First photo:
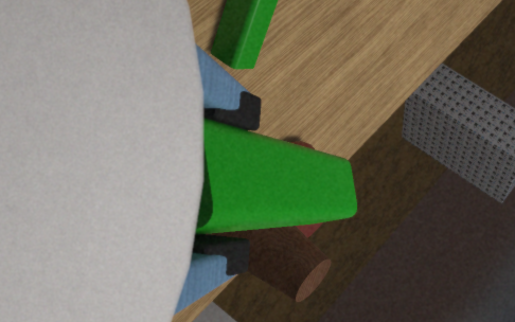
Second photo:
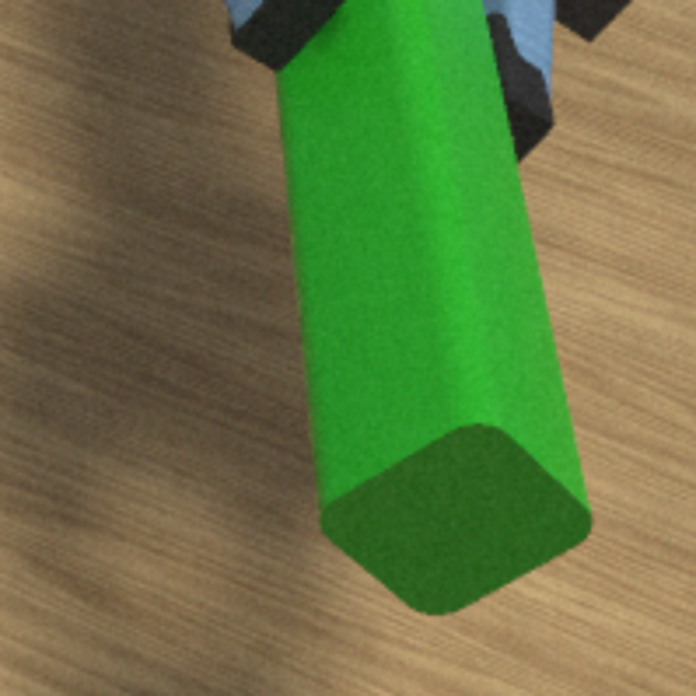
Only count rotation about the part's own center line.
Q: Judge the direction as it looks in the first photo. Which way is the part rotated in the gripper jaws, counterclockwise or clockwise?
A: Counterclockwise

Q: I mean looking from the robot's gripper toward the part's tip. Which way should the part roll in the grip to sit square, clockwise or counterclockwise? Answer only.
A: Clockwise

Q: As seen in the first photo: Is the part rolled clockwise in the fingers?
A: No

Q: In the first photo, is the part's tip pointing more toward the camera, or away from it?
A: Away

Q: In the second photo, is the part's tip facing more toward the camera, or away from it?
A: Toward
